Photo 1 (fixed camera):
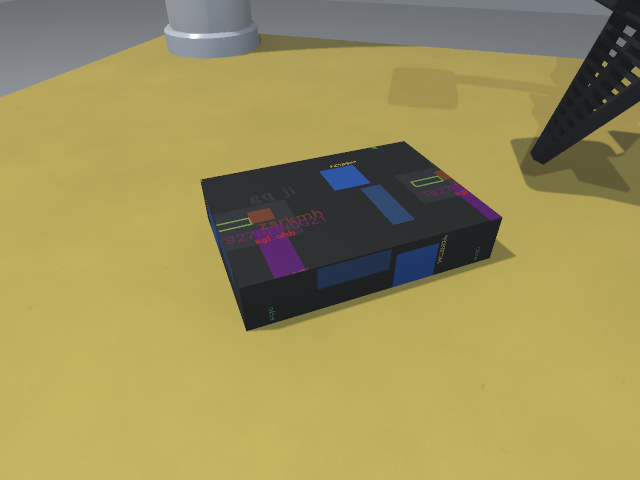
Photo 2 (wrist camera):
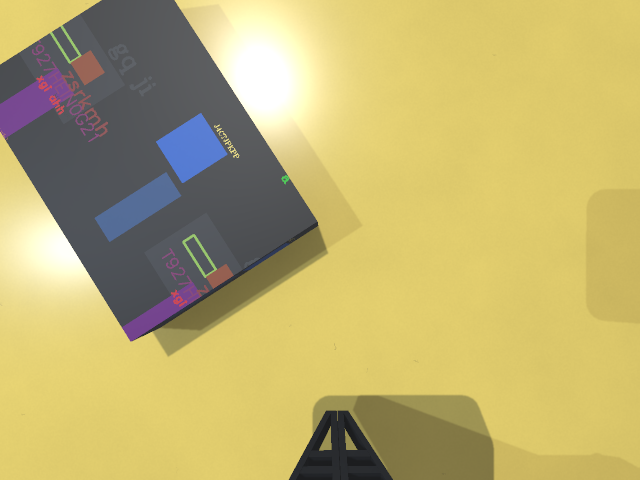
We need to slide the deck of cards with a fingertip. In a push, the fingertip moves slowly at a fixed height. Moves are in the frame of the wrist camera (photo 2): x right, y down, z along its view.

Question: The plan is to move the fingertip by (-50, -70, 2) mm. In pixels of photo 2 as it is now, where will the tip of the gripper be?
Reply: (189, 206)

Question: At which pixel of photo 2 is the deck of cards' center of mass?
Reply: (156, 159)

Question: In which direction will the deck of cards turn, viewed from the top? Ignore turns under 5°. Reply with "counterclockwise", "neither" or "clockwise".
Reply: neither

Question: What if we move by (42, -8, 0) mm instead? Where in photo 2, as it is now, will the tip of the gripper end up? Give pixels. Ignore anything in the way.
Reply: (463, 393)
